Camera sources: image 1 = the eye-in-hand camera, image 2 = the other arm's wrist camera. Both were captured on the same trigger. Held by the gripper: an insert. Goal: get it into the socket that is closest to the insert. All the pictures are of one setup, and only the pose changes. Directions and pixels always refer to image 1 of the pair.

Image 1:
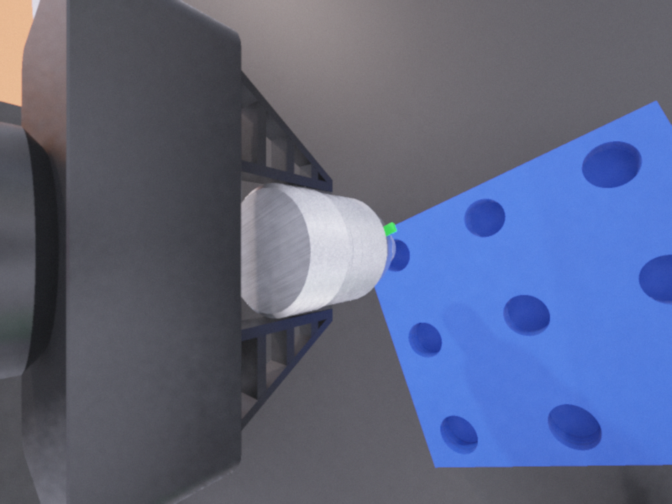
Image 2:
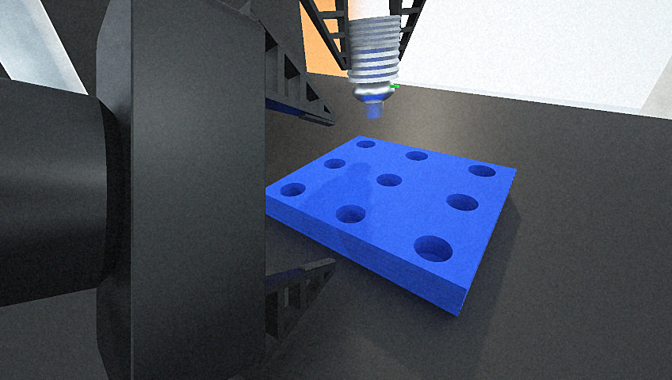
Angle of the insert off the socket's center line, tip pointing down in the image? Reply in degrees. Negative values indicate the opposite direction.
-1
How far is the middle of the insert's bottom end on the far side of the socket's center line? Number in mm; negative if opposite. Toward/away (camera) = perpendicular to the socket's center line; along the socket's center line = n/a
-5.3
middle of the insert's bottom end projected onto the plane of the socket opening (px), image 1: (404, 248)

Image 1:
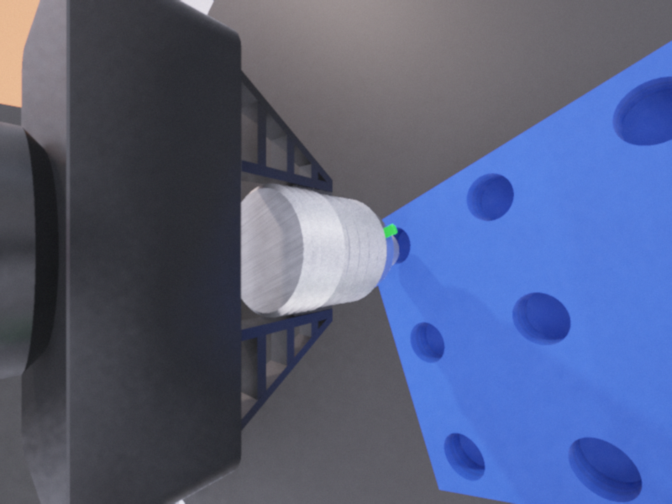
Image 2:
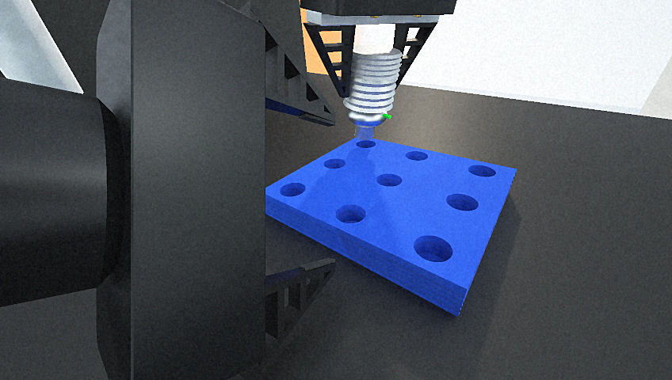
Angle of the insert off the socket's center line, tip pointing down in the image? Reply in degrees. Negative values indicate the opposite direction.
+1
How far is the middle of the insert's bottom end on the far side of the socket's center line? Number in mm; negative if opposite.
+0.2
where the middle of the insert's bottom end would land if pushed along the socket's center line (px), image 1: (395, 250)
